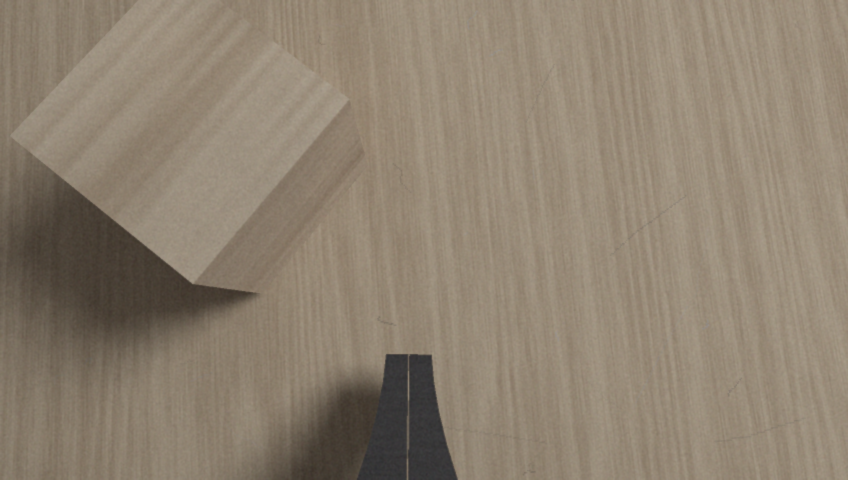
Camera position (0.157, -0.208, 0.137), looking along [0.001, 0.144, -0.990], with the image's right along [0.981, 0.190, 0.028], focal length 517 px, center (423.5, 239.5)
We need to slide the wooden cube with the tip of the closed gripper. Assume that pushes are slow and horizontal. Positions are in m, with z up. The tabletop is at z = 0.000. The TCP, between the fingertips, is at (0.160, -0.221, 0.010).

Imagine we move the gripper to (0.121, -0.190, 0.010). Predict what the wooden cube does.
It slides along with almost no turn.
